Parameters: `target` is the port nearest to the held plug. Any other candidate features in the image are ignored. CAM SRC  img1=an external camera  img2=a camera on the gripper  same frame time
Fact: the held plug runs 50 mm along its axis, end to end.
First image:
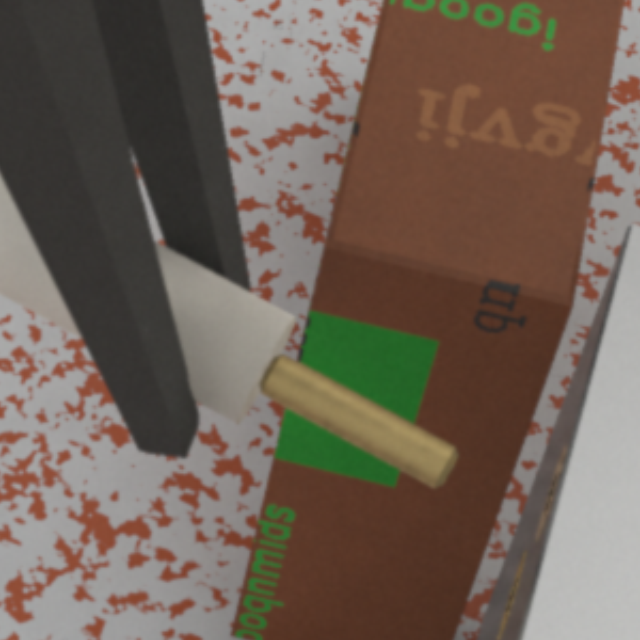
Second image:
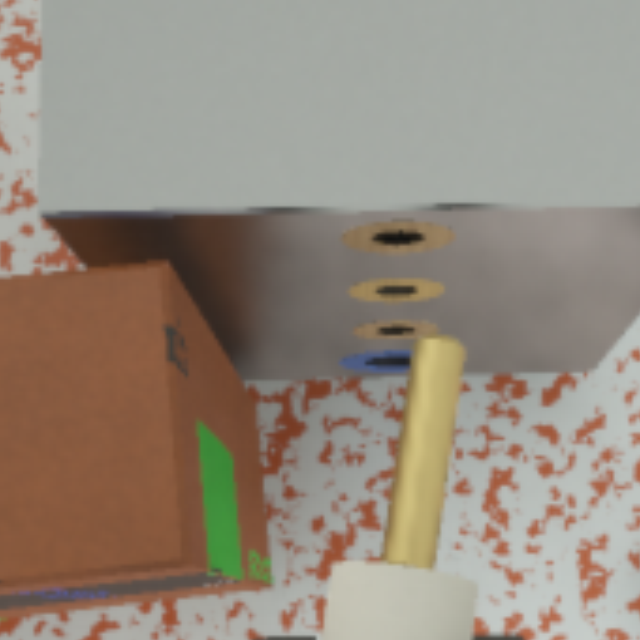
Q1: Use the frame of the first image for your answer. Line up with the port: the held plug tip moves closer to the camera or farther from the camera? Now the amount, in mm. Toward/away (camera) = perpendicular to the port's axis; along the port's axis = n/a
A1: Farther, 4.0 mm

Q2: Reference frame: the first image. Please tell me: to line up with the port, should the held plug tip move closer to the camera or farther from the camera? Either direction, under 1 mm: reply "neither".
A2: Farther

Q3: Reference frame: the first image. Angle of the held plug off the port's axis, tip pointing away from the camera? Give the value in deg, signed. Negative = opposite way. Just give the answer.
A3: -1.6

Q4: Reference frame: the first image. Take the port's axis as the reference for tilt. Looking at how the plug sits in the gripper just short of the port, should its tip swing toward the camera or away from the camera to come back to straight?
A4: Its tip should swing 1.6° away from the camera.
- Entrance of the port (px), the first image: [551, 493]
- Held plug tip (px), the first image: [450, 470]
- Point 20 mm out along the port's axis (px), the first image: [330, 425]
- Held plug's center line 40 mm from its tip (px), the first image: [47, 251]
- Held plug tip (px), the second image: [440, 340]
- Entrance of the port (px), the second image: [398, 237]
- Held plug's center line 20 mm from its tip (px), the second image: [401, 603]
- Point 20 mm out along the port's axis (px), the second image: [406, 490]
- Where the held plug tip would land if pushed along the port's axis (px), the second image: [436, 226]
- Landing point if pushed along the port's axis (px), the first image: [551, 501]
